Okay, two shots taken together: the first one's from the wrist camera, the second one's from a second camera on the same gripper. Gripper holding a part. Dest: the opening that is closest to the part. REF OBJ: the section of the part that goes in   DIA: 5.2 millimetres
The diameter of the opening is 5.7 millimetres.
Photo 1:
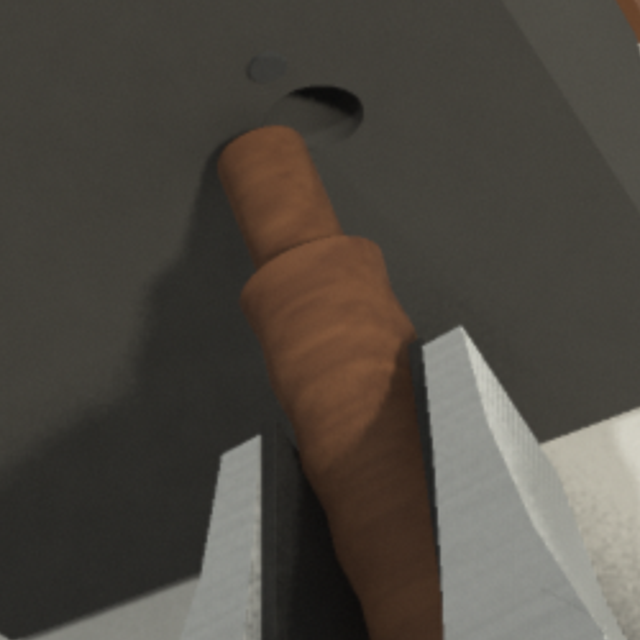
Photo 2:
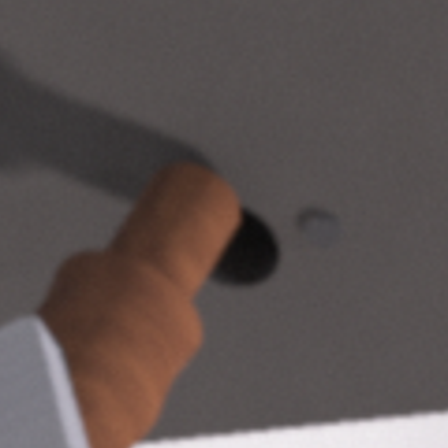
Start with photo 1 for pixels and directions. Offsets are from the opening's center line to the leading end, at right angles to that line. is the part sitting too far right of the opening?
no
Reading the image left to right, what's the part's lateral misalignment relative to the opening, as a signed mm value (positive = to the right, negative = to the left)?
-3.3 mm
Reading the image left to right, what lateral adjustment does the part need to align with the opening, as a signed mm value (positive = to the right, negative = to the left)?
+3.3 mm
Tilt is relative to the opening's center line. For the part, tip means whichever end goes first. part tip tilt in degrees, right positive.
-10
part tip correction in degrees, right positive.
10
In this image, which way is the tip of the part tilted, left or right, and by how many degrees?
Left, 10 degrees
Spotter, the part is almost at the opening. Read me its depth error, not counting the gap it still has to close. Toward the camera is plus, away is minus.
-1.4 mm
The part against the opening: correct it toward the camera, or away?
toward the camera
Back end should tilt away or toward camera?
toward
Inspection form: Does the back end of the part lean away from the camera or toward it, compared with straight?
The back end leans 5° away from the camera.
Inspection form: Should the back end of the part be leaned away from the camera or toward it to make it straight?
The back end should be leaned 5° toward the camera.
